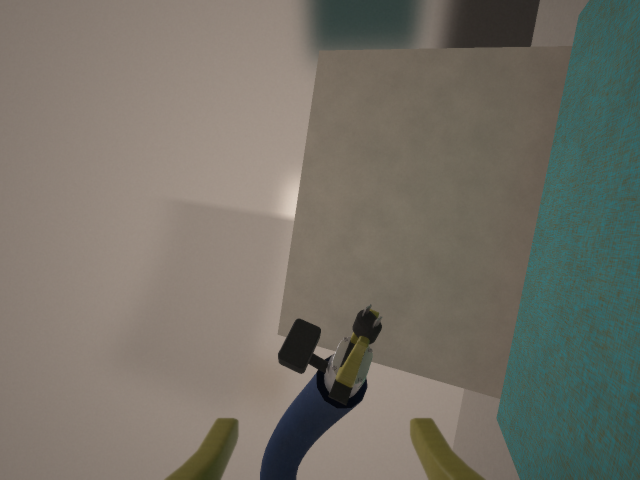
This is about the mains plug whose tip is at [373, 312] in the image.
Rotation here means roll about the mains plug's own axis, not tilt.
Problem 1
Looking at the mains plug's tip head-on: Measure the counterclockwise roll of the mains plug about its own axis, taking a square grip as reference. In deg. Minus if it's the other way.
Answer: -30
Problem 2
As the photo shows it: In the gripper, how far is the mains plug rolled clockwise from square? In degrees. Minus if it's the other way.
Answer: 30
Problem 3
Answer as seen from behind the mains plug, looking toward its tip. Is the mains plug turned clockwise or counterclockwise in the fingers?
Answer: counterclockwise
